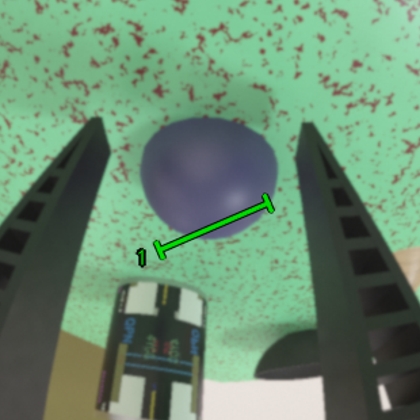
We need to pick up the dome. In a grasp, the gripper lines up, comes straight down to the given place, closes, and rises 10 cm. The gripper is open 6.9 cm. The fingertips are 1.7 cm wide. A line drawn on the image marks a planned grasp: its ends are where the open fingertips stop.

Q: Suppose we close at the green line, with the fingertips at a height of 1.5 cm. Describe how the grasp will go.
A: A finger hits the dome on the way in.
